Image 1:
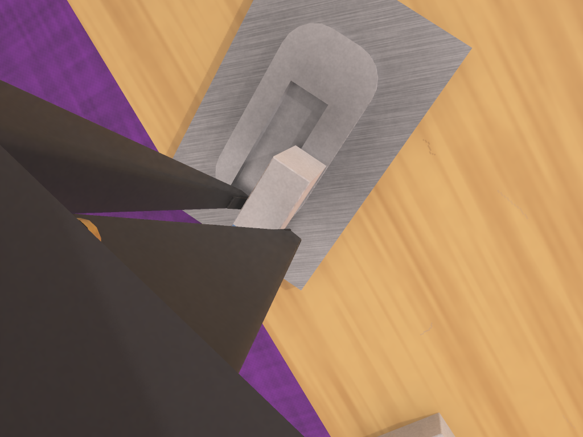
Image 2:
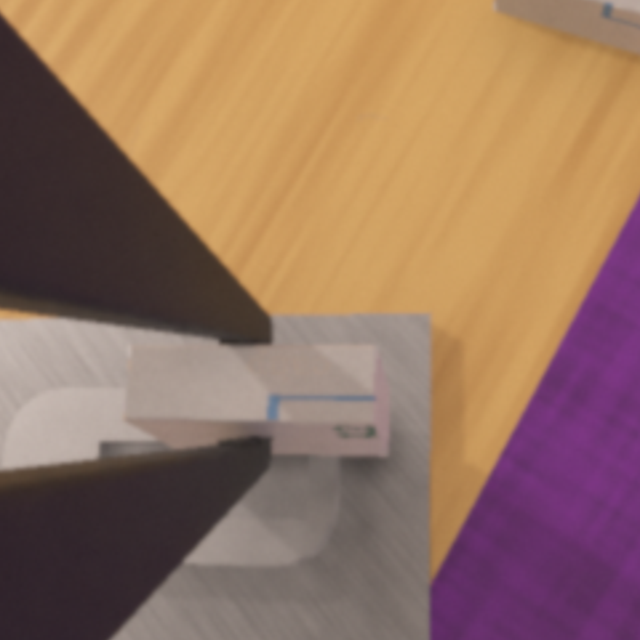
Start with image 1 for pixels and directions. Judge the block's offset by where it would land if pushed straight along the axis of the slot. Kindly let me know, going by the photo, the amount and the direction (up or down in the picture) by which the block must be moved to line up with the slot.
Up, 20 mm
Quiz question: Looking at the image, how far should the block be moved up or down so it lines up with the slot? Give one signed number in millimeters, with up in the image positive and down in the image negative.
+20 mm
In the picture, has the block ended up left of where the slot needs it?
No
